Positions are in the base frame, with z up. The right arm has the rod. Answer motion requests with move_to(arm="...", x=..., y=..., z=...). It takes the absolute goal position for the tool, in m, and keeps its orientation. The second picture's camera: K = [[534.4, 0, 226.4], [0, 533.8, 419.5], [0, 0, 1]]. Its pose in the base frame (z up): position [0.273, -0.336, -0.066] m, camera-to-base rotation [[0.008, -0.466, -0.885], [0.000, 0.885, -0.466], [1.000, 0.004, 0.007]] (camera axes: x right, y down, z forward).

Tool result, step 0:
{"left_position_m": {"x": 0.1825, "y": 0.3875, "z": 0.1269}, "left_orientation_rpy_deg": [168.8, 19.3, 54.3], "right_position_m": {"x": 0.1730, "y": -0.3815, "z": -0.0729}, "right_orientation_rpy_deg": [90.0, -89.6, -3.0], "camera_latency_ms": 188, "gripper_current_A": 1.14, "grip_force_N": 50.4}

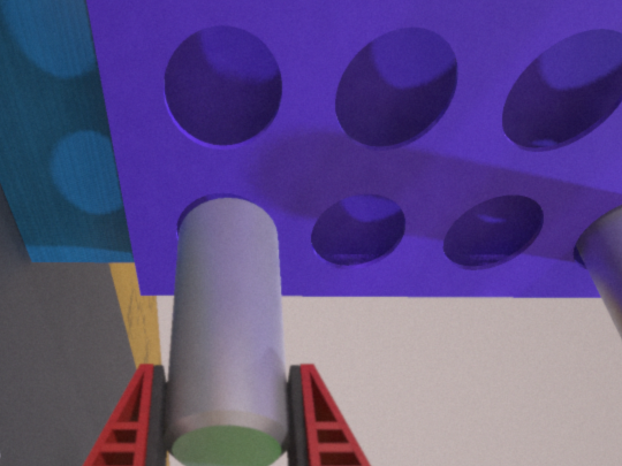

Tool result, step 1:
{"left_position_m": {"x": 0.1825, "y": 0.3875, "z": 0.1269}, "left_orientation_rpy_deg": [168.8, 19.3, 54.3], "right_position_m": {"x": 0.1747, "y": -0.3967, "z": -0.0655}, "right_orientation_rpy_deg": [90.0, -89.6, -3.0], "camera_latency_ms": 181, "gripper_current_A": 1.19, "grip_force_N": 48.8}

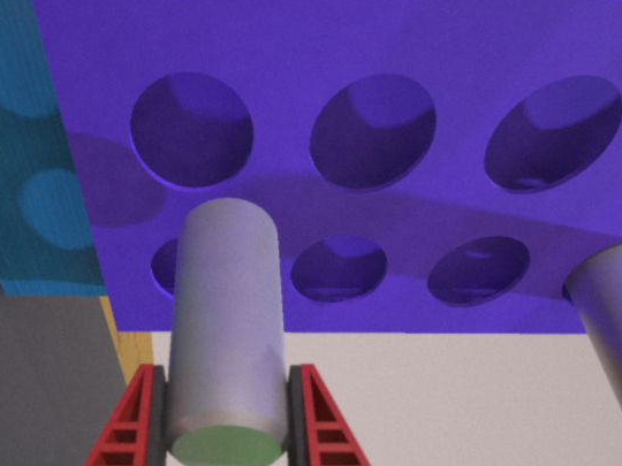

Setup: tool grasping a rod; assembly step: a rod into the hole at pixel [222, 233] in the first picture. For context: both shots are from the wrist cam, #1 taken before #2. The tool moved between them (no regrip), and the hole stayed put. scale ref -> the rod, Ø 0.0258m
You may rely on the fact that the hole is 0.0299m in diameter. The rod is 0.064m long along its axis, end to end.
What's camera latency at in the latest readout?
181 ms
